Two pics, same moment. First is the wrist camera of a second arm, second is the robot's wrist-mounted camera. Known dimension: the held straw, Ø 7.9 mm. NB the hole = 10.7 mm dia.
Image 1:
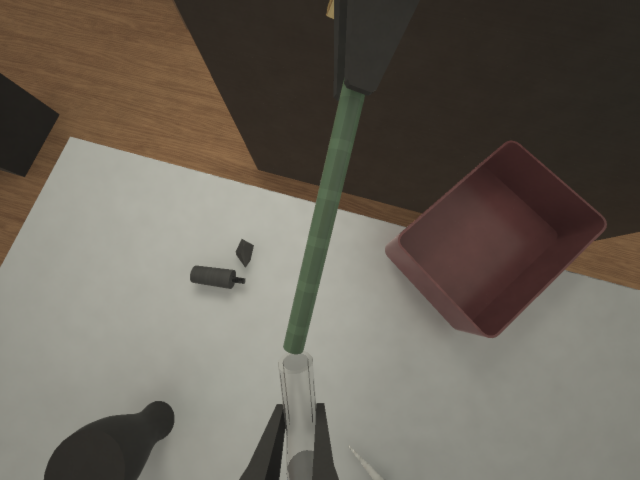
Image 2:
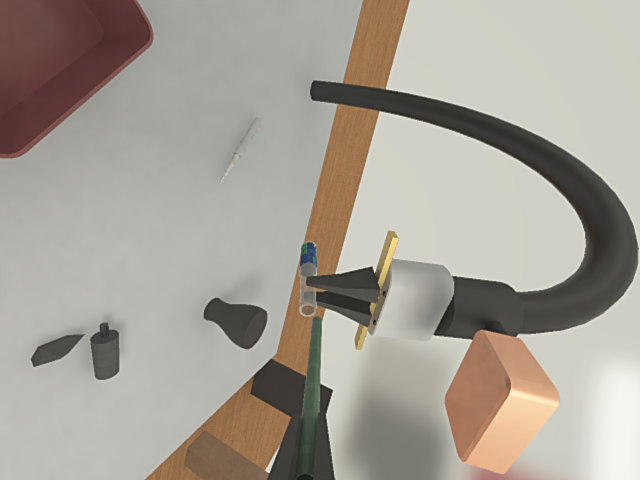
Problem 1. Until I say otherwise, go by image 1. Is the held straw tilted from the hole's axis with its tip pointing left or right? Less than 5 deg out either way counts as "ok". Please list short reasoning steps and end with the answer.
Tip at (293, 347)
50 mm back along its center line: (323, 217)
If it were straight, that would be at (280, 215)
The difference has a component of 43.8 px right
At about 2.94 px/mm, that's 43.8 / 2.94 = 14.9 mm
Its rear end leans asin(14.9 / 50) = 17° that way, so its tip points left
Final answer: Left
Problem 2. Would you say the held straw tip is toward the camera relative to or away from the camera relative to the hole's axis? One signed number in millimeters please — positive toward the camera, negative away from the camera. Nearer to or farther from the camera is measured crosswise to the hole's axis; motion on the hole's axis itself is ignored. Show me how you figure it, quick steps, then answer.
Image 1: tip at (293, 347), hole at (295, 361)
Image 2: tip at (317, 320), hole at (307, 310)
Let g be the gap along the axis, d the offset away from image 1's camera, and s the offset to the right in image 1
s ≈ -0.3 mm
In image 1 it looks 4.7 mm out along the axis: 0.79 g + 0.61 d = 4.7
In image 2 it looks 7.6 mm across the axis (right is positive): -1.0 d - 0.05 s = 7.6
Solving: g = 11.8 mm, d = -7.6 mm
Final answer: +7.6
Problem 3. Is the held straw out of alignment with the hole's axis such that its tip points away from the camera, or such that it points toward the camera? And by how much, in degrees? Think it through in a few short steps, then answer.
If it were straight, the held straw would be seen about 55° from end-on
It's seen about 59° from end-on
Its rear end leans 59 - 55 = 4° away from the camera, so its tip points toward the camera
Final answer: Toward, 4 deg
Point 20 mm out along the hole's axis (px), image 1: (291, 318)
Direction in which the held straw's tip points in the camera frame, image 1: [-0.22, 0.96, 0.14]
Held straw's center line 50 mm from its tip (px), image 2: (314, 361)
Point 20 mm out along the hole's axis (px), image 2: (307, 328)
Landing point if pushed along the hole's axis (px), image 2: (316, 310)
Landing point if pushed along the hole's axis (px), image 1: (296, 374)
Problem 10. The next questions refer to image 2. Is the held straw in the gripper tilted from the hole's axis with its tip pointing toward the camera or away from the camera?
Away
